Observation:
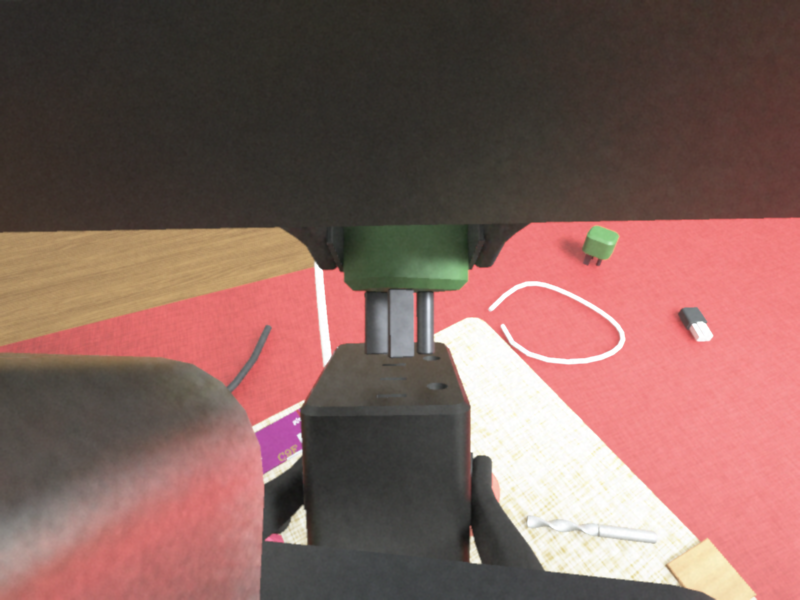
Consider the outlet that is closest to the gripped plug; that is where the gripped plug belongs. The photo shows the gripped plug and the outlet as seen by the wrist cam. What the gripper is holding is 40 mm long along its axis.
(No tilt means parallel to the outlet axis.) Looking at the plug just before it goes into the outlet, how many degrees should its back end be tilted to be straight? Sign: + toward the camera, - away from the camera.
+11°
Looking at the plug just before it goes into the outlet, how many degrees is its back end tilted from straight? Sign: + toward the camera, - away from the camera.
-11°
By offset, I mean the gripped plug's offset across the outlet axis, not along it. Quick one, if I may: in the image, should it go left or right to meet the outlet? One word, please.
right
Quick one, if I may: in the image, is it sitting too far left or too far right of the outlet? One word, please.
left
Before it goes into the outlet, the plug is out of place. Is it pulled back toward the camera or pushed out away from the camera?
Pushed out
